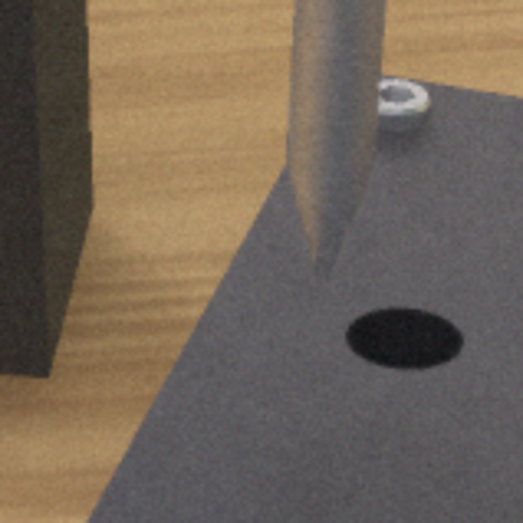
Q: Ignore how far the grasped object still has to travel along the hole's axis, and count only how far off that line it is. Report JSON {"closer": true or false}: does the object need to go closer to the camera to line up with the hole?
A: {"closer": false}

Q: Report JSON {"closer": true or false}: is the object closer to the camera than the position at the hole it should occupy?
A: {"closer": true}

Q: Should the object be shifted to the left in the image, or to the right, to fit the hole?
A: It should be shifted to the right.

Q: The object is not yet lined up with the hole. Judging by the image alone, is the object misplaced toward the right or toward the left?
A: Toward the left
